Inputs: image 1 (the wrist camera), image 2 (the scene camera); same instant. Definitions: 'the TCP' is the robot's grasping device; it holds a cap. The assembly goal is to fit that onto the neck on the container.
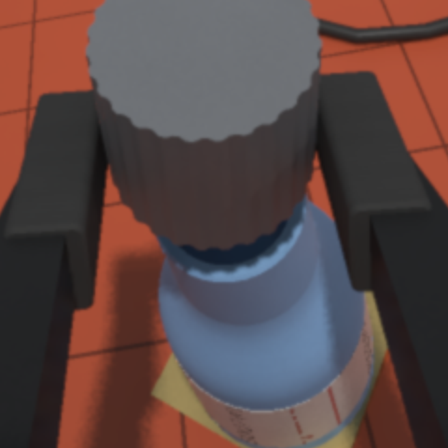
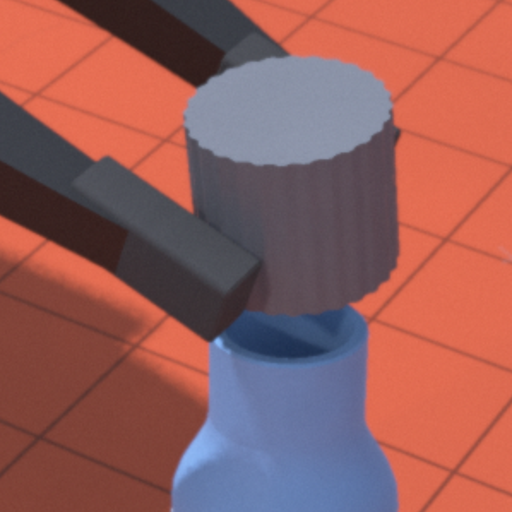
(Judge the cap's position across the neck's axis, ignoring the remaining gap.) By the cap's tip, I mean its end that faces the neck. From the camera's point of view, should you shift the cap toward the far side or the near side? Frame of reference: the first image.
The near side

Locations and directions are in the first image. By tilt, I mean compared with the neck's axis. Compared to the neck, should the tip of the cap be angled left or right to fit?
Right.

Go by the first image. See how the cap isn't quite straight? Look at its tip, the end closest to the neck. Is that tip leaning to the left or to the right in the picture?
Left

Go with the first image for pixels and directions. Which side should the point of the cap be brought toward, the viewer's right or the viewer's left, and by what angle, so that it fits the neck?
The viewer's right, 8°
